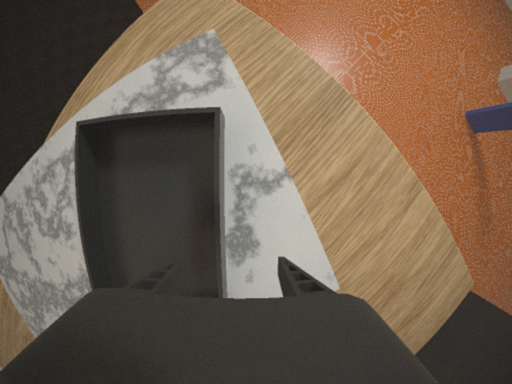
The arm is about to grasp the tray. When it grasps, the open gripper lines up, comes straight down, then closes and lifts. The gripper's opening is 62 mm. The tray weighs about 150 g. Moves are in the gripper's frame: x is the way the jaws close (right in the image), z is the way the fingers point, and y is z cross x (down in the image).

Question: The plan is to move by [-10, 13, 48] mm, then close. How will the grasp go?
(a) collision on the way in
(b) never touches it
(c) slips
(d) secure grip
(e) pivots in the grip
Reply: d
